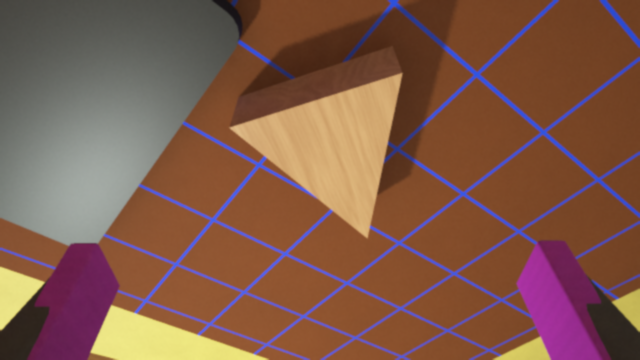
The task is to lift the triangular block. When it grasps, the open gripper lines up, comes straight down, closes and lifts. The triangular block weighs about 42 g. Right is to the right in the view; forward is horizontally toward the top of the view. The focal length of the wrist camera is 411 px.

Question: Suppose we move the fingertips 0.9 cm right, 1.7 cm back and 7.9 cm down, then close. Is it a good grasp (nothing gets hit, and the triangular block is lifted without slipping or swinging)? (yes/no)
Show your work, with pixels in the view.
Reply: Open fingertips: (215, 145) and (463, 144)
Their height above the table: 1.5 cm
Way in: clear.
The fingers overlap it by 1.0 cm from their tips.
Width at the pads: 5.2 cm
Once gripped, the pads press on it about 25° from head-on.
Weight: about 42 g
Center of mass: (332, 138), 0.4 cm horizontally from the middle of where it's gripped
The pads can hold that.
Answer: yes

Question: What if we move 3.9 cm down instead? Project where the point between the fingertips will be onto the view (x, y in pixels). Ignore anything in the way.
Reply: (318, 171)

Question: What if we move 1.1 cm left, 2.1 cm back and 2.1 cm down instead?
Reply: (284, 254)
